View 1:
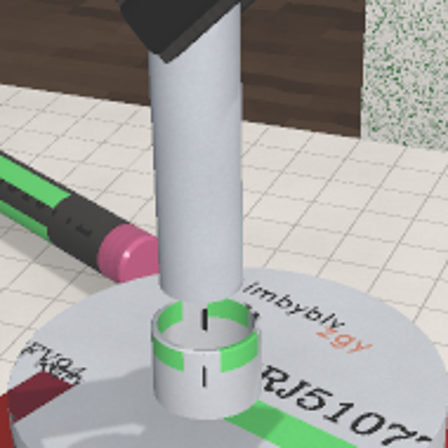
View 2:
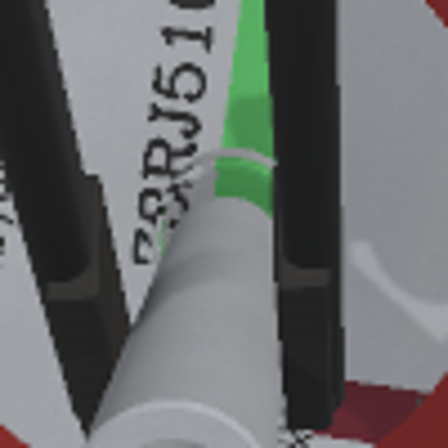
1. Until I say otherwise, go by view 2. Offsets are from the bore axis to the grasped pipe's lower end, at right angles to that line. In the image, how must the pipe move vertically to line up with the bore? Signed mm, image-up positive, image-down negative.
+1 mm

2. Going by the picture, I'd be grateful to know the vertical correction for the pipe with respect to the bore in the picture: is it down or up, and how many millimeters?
Up, 1 mm
